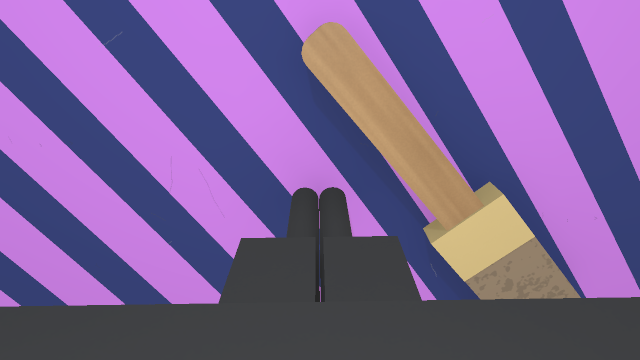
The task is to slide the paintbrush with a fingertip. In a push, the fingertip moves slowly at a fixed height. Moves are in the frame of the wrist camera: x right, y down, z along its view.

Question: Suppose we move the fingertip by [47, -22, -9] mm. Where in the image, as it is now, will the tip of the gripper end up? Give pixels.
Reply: [437, 148]

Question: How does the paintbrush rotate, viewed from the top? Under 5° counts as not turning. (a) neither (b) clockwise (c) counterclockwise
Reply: b

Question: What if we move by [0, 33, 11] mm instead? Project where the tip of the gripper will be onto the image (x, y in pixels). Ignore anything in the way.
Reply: [318, 276]
